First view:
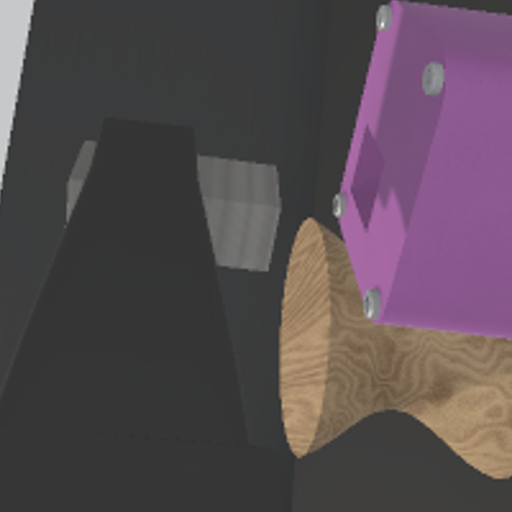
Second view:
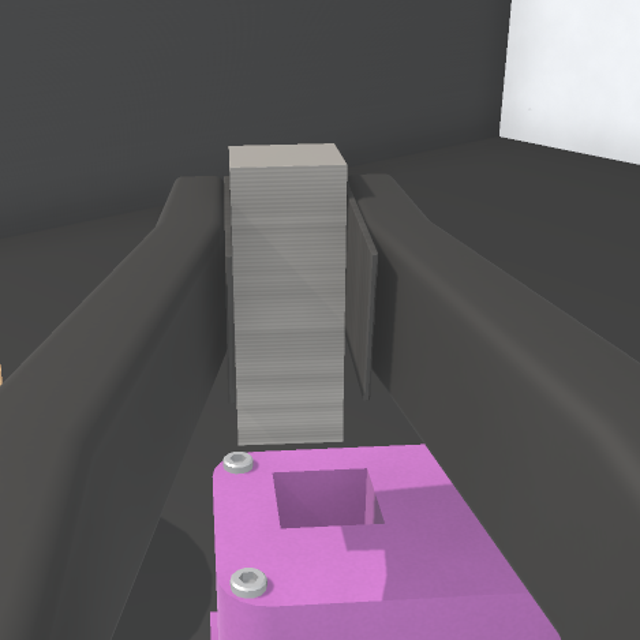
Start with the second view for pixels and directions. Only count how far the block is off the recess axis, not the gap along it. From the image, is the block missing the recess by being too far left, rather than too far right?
Yes
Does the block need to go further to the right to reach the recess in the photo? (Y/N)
Y
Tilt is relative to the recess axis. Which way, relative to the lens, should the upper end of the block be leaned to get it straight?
Toward the lens
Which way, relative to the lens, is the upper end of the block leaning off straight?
Away from the lens
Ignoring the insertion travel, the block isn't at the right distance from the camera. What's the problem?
It's too close to the camera.
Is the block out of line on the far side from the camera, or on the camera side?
On the camera side, 10.5 mm.
